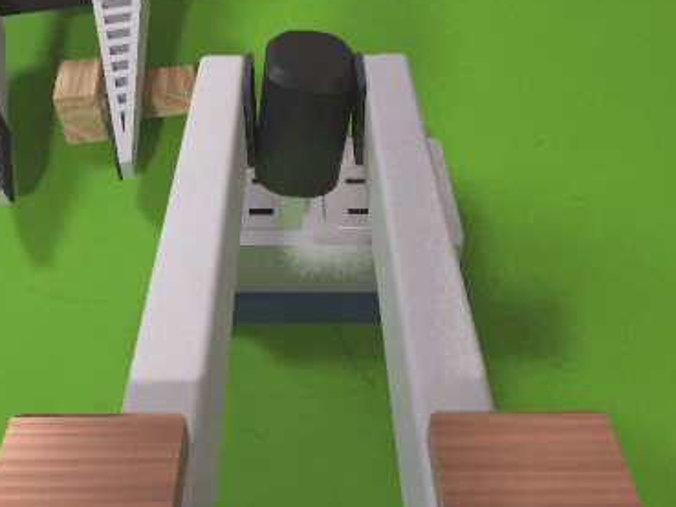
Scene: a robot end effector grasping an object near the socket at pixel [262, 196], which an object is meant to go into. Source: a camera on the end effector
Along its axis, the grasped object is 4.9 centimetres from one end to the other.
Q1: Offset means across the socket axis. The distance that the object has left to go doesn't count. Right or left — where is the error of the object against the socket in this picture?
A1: Right
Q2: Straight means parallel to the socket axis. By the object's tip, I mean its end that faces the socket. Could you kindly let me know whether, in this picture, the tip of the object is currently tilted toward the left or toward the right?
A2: The tip is tilted toward the left.
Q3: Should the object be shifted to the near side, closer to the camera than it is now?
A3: No
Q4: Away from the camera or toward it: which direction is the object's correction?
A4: Away from the camera.
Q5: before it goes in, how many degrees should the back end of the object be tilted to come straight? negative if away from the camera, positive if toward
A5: +2°
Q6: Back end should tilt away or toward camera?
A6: toward
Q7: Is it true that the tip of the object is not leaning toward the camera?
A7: No
